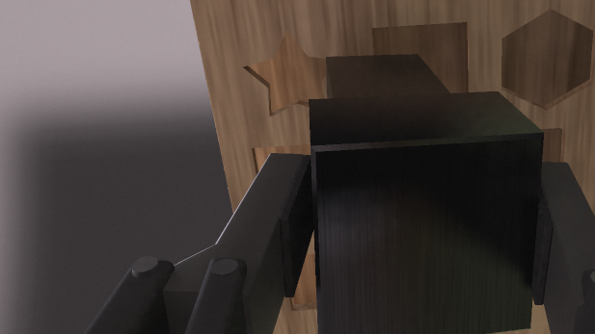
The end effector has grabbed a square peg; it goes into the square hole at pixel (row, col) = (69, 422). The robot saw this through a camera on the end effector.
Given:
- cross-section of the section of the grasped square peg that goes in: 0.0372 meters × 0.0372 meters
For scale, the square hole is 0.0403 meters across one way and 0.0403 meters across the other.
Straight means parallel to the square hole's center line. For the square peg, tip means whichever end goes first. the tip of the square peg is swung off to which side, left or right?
left
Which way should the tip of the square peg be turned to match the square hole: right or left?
Right
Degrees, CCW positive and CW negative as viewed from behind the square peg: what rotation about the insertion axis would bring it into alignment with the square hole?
4°
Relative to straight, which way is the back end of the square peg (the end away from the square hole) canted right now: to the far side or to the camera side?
Camera side
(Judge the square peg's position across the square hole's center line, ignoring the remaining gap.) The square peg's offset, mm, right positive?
-21.8 mm
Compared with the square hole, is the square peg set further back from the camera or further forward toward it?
Further back
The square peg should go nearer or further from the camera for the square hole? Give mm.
Nearer, 6.5 mm.
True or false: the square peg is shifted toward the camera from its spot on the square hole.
False
